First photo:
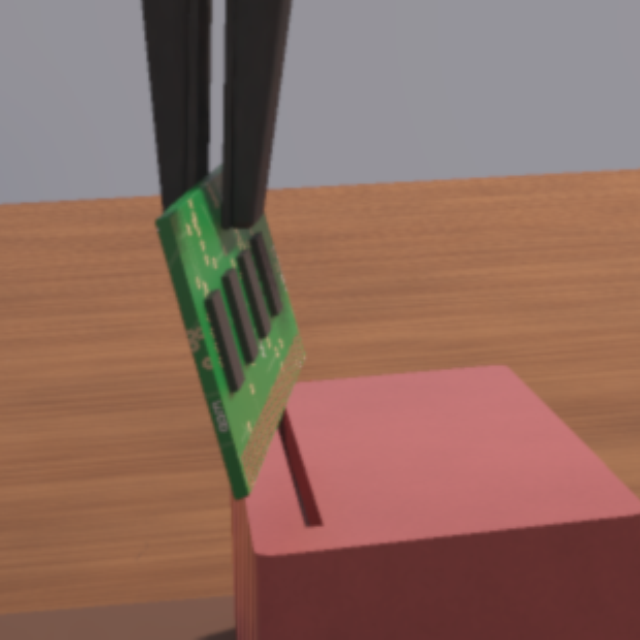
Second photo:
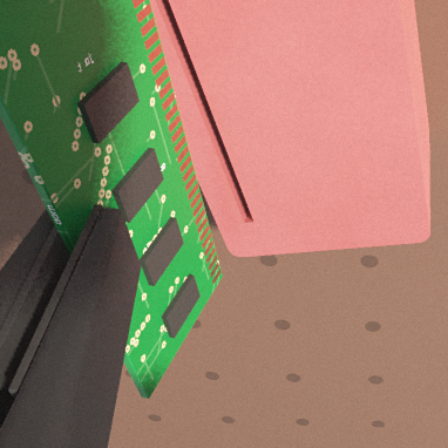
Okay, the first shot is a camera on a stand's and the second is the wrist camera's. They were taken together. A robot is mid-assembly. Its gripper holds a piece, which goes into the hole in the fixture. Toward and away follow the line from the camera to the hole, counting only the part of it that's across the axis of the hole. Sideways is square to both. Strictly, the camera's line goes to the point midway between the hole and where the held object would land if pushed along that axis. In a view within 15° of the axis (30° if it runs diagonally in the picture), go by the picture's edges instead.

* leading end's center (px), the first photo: (275, 419)
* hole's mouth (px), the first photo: (293, 456)
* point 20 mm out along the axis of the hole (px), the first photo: (287, 298)
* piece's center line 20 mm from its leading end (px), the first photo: (230, 261)
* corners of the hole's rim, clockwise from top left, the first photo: (270, 405), (285, 404), (323, 523), (304, 525)
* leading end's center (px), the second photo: (182, 135)
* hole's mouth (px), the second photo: (187, 64)
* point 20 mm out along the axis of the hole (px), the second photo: (151, 134)
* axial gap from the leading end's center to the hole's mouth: 0.68 cm
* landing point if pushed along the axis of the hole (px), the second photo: (192, 113)
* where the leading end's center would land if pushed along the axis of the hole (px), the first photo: (277, 475)
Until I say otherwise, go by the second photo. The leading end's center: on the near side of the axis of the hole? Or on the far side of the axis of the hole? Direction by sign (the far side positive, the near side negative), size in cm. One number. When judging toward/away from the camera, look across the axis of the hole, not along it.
0.82
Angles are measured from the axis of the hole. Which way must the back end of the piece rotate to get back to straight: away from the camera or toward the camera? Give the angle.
Toward the camera, 9°
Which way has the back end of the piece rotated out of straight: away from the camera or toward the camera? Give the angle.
Away from the camera, 9°
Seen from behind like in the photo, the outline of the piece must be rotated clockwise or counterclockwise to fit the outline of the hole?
counterclockwise
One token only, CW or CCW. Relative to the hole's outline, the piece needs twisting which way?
CCW
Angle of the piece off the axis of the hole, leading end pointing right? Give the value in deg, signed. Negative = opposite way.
10
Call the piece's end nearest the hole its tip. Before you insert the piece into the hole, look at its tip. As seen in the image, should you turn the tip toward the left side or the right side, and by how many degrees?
The left side, 10 degrees
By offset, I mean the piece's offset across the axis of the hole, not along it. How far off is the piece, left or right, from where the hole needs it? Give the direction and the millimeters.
4.0 mm right
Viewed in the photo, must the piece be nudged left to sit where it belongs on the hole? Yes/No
Yes
